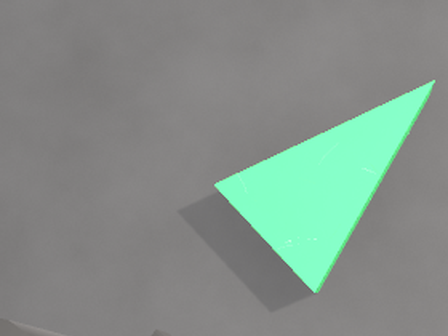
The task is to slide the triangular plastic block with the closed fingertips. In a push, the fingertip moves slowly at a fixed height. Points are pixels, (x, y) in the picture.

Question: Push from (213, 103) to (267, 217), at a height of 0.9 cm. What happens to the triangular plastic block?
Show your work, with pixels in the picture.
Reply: In the picture, it goes mostly down.
The center of mass is at (322, 190).
The push's line passes left of the center of mass.
Pushing down, left of the center of mass, turns it counterclockwise.
Answer: It slides, and turns counterclockwise by about 25° (seen from above).
